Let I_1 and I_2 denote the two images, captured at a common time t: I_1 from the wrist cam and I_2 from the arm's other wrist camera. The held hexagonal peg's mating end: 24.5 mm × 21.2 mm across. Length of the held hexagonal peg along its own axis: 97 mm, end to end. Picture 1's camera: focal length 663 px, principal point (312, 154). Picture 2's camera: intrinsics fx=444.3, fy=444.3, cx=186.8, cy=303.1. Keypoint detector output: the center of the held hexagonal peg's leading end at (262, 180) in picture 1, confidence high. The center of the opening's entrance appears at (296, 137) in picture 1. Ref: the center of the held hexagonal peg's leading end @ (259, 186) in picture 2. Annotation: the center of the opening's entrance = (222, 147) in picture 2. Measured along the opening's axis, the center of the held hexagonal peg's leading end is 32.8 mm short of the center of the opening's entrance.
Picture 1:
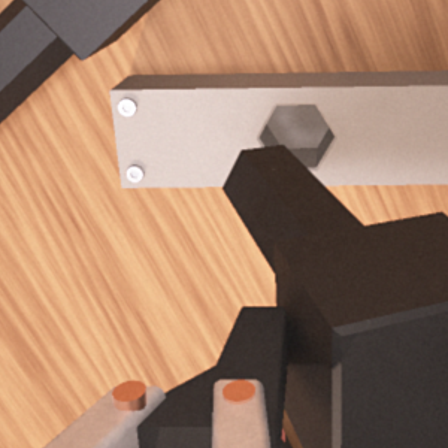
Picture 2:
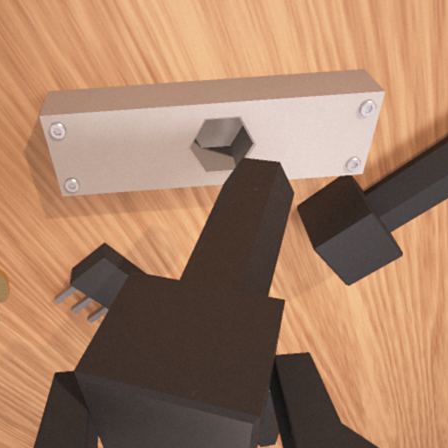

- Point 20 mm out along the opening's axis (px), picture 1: (294, 158)
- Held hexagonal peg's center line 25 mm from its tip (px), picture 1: (290, 215)
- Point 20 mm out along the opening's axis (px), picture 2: (228, 173)
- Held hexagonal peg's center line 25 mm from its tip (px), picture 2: (243, 229)
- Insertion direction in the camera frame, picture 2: [-0.07, -0.73, 0.68]
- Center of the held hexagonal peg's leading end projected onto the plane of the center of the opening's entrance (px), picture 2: (244, 140)
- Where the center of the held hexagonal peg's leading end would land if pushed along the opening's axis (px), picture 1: (270, 144)
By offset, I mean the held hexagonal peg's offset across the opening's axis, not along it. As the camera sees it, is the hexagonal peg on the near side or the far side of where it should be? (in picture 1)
the far side
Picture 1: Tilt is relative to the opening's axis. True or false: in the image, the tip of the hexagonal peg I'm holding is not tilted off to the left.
False
